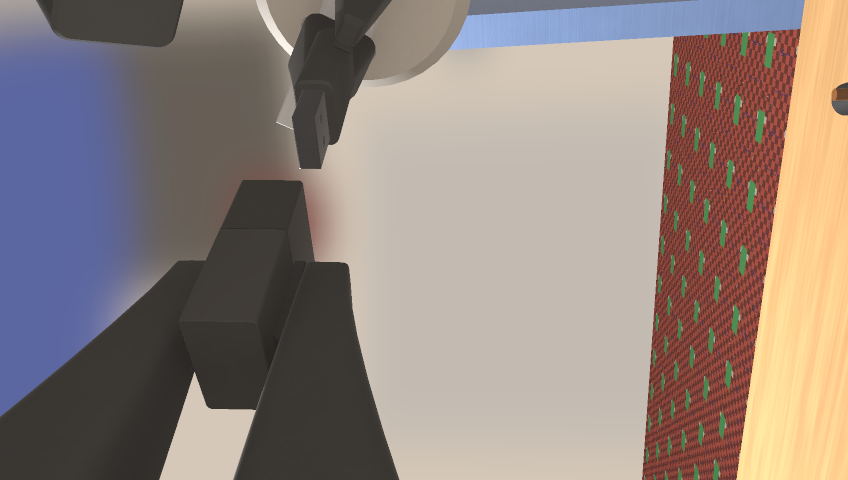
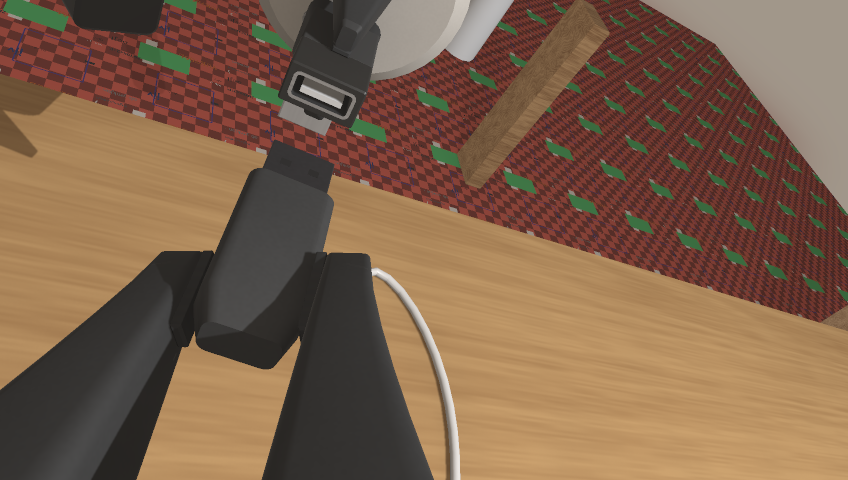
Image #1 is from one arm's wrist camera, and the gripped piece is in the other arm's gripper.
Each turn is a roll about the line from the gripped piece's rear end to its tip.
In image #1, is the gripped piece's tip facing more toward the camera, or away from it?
toward
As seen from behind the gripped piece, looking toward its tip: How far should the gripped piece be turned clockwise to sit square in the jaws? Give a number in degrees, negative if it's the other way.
-27
